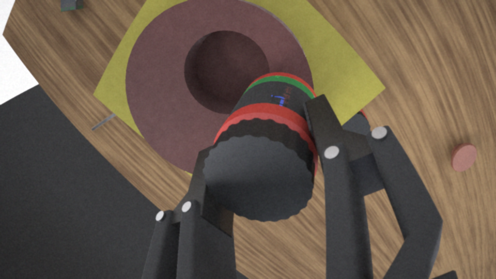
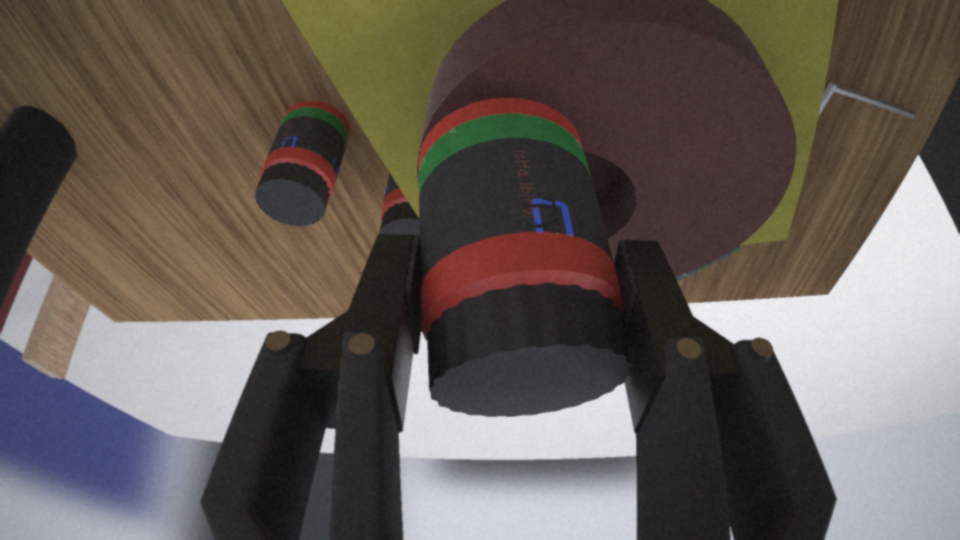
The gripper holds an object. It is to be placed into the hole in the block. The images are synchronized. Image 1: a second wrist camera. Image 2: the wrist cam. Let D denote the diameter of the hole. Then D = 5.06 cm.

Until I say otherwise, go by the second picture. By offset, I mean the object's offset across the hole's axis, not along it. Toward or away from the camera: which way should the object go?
Away from the camera

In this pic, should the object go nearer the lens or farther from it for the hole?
Farther

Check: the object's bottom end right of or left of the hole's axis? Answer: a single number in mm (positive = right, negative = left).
-17

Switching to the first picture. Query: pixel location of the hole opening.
(225, 74)

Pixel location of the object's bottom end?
(280, 108)

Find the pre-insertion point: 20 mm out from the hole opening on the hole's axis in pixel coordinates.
(217, 84)

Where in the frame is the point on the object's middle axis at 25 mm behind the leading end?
(273, 130)

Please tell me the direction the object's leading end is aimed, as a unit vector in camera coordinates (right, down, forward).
[0.23, -0.54, 0.81]

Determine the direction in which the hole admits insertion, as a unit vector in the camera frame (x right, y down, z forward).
[0.13, -0.50, 0.86]

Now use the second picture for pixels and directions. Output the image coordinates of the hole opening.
(558, 206)

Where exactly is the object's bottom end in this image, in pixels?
(500, 156)

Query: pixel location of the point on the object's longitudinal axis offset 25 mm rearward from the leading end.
(510, 231)

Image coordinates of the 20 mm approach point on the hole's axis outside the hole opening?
(561, 257)

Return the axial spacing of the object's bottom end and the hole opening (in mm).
9

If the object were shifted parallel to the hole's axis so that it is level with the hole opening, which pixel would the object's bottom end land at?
(500, 133)

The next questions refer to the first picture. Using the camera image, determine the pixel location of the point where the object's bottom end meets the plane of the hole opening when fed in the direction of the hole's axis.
(281, 102)

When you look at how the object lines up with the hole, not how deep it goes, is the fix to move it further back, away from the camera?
No
